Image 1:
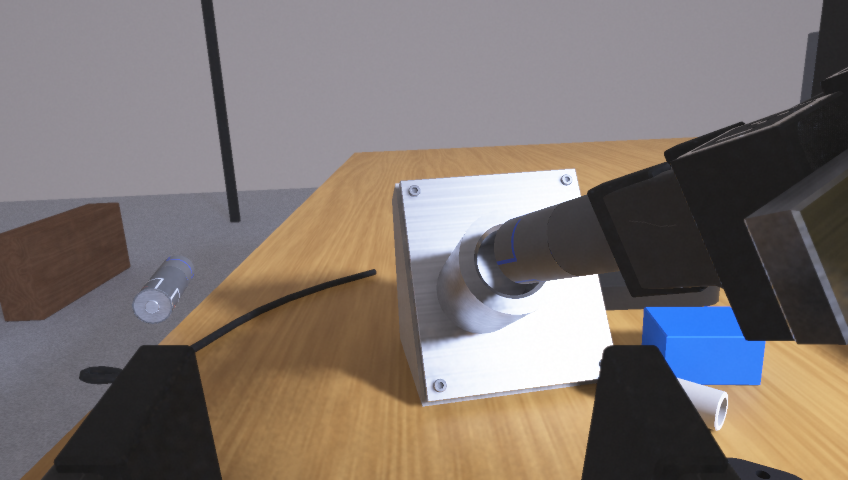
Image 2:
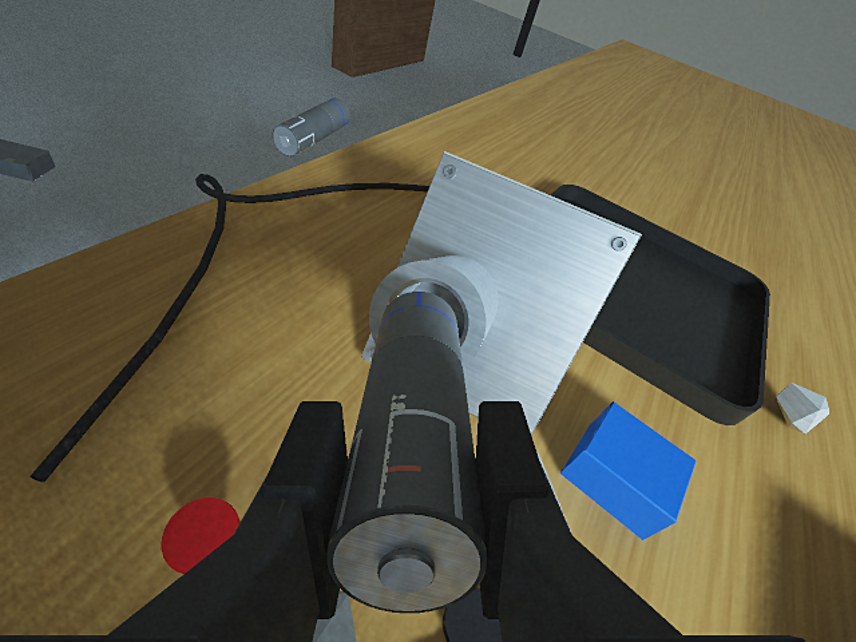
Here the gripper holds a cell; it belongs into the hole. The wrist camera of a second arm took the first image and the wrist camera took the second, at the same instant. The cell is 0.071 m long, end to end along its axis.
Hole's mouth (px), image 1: (512,260)
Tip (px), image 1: (521,250)
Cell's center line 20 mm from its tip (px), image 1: (563,241)
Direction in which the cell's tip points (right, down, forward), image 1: [-0.44, 0.15, 0.89]
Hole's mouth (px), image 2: (425,321)
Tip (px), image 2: (419,326)
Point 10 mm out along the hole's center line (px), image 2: (417,327)
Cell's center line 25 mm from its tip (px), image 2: (416,375)
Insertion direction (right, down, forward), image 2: [0.23, -0.18, 0.96]
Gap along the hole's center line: 10 mm
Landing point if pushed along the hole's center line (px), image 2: (427,320)
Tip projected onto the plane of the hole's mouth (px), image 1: (513,258)
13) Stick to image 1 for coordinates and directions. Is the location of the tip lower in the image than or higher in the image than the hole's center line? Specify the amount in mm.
1 mm higher
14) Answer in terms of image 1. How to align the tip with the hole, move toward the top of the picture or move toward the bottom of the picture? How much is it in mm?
1 mm down
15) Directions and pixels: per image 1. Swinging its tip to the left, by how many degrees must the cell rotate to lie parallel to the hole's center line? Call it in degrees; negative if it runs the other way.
-19
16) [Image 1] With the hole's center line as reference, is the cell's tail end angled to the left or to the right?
Right
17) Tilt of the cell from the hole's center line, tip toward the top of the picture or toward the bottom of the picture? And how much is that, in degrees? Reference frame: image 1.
6° up
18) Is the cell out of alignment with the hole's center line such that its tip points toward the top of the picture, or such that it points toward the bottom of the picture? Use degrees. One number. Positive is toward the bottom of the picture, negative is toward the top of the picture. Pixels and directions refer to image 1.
-6
